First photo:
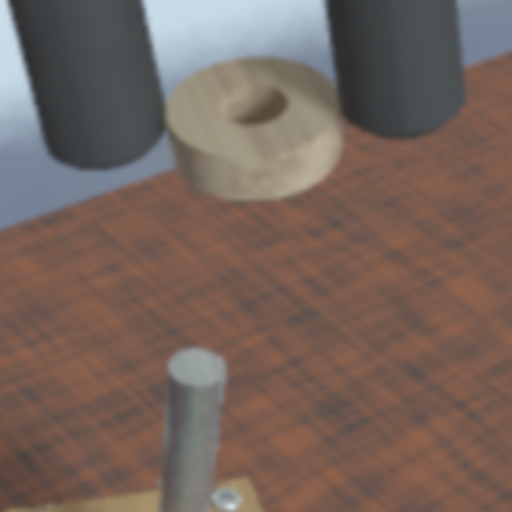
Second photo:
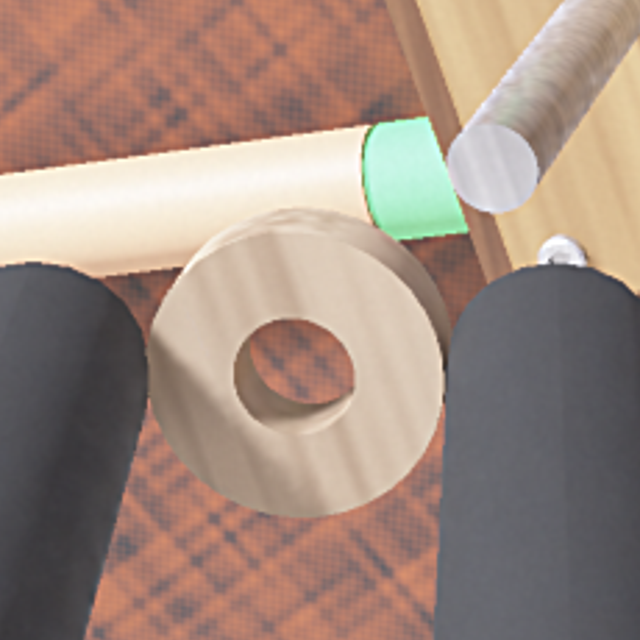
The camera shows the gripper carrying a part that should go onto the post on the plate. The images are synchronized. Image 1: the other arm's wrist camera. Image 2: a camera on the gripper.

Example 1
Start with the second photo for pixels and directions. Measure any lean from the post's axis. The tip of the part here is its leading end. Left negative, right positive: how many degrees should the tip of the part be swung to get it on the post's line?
9°
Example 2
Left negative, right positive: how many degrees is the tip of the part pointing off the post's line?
-9°
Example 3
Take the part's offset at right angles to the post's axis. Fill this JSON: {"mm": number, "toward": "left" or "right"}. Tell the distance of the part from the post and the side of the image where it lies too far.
{"mm": 4, "toward": "left"}
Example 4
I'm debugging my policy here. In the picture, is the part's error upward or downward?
Downward
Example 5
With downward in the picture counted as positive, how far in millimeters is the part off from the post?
+2 mm
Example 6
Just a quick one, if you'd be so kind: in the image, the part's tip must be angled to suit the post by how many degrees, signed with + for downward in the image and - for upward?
-5°
